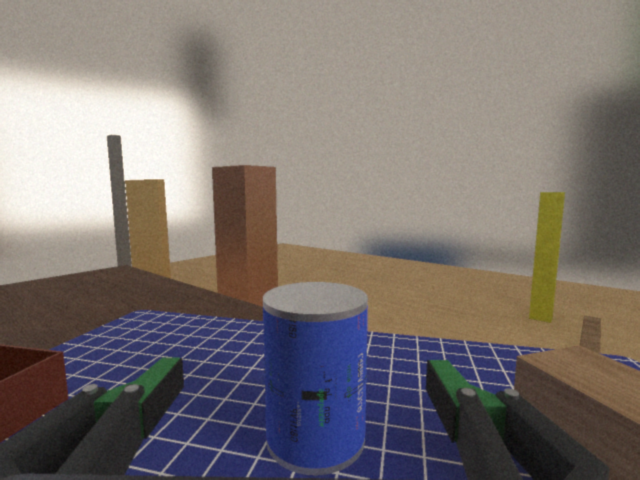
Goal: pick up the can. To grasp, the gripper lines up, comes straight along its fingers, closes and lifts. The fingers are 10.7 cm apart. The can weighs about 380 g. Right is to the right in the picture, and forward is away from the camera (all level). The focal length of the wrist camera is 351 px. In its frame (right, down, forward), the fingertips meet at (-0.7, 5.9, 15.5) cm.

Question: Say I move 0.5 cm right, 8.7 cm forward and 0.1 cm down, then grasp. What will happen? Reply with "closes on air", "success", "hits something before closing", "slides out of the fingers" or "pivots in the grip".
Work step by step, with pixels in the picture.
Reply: Open fingertips: (239, 307) and (394, 308)
Their height above the table: 10.4 cm
Way in: clear.
The fingers overlap it by 2.7 cm from their tips.
Width at the pads: 7.0 cm
Once gripped, the pads press on it about 15° from head-on.
Weight: about 380 g
Center of mass: (315, 367)
The pads can hold that.
Answer: success

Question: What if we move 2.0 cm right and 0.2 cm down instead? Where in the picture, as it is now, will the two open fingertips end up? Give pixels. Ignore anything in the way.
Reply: (228, 375) and (471, 378)

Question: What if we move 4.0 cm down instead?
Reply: (188, 452) and (422, 456)

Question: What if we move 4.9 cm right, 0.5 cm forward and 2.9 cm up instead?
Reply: (294, 304) and (537, 305)

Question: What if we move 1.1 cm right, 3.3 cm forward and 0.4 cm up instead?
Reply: (227, 332) and (428, 334)
